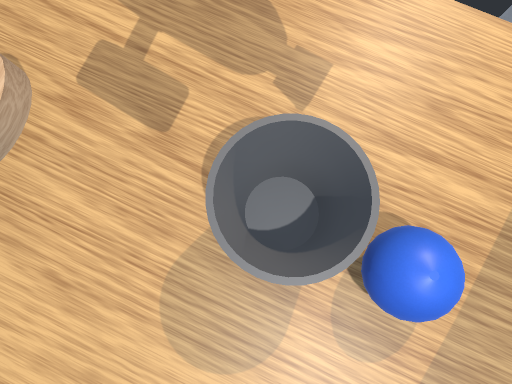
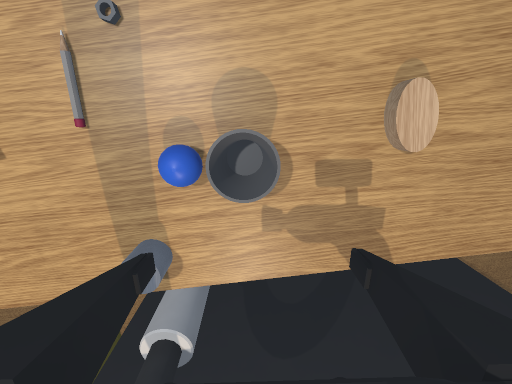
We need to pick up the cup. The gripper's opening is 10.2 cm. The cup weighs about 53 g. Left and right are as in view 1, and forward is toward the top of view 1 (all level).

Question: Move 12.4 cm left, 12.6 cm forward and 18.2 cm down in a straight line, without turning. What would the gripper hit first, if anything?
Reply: Nothing
